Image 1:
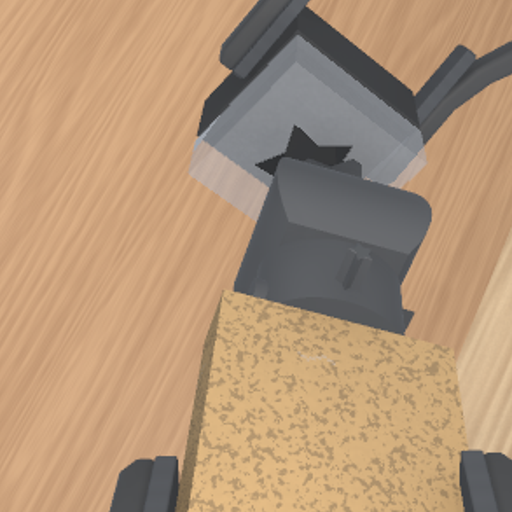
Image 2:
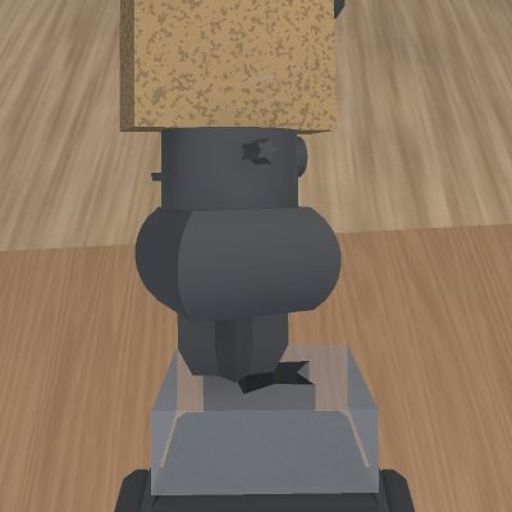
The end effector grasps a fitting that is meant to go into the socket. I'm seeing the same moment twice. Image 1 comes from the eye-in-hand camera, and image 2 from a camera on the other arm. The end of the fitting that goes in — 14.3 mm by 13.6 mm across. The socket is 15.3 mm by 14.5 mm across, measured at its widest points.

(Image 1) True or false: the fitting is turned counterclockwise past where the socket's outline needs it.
True
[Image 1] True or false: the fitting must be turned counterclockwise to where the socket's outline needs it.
False
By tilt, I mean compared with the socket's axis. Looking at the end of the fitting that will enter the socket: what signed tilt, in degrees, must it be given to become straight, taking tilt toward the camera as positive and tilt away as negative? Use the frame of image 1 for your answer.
-2°
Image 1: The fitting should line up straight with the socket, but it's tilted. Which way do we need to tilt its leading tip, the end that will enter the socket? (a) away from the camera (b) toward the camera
a
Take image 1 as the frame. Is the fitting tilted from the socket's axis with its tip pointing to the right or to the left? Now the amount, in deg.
Right, 1 degree
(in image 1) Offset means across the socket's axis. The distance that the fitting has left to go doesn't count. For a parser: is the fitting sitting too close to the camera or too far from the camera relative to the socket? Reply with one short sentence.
It is too far from the camera.
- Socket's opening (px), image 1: (307, 168)
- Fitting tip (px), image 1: (330, 183)
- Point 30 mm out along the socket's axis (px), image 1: (304, 309)
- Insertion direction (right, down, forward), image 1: [0.01, -0.42, 0.91]
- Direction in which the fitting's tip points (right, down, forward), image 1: [0.03, -0.45, 0.89]
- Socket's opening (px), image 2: (263, 372)
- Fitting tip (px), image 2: (232, 369)
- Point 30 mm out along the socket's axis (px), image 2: (262, 147)
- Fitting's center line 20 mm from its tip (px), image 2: (231, 217)
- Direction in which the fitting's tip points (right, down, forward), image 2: [0.01, 1.00, -0.08]
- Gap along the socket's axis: 0.001 m
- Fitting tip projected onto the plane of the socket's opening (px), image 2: (232, 374)
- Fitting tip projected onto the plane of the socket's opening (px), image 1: (330, 180)
